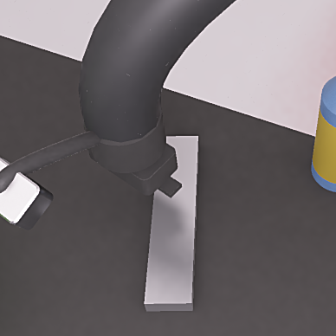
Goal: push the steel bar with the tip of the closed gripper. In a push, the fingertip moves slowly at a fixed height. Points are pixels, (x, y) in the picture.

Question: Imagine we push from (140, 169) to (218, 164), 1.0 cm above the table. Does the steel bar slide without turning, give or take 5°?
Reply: No.
